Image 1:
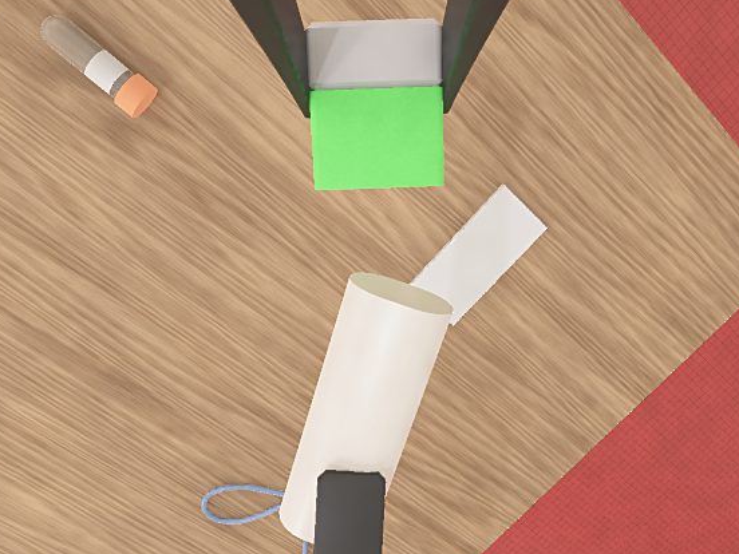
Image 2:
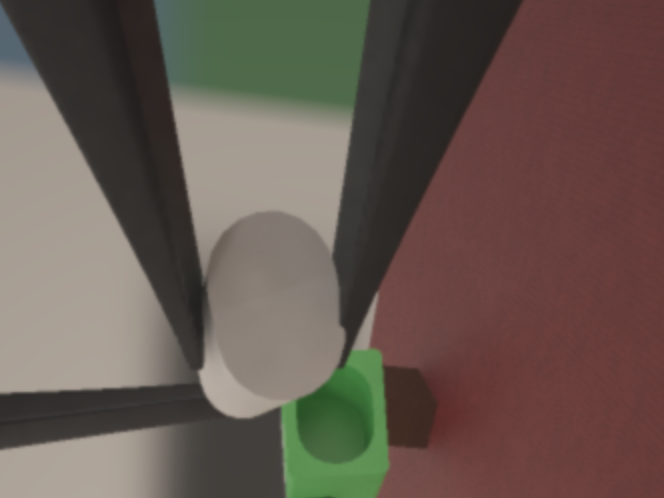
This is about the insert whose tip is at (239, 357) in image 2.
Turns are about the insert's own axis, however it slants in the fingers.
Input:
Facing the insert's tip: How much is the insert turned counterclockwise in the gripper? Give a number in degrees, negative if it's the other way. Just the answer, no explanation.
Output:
-11
